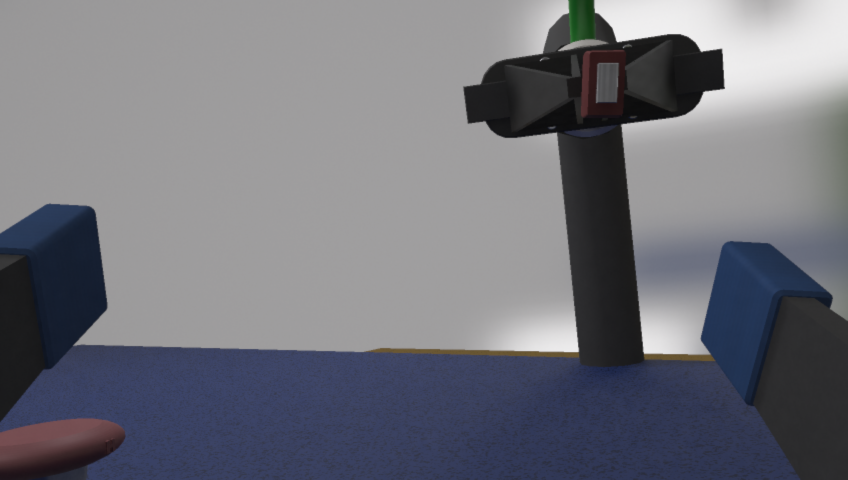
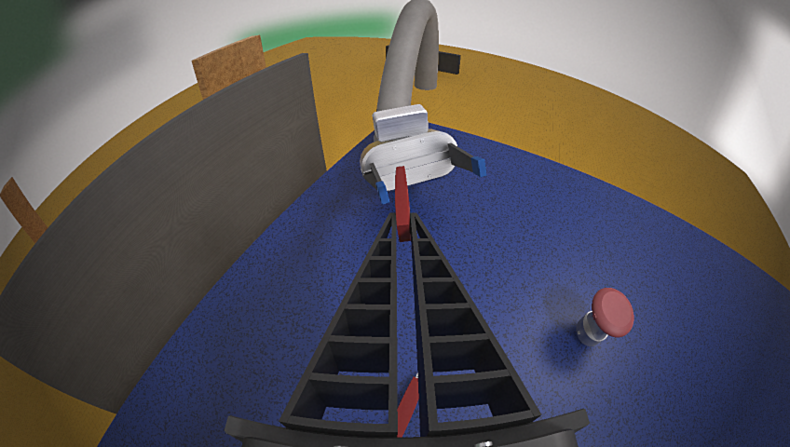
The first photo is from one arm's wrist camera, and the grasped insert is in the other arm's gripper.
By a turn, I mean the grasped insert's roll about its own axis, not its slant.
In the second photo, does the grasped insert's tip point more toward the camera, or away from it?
Away
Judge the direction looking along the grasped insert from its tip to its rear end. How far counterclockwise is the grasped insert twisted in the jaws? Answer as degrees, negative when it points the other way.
-7
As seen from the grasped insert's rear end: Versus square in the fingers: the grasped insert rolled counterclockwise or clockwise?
Counterclockwise
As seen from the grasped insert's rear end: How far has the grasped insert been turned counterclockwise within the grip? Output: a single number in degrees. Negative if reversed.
7
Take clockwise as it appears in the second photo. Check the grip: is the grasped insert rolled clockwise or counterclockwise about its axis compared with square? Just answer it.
Counterclockwise
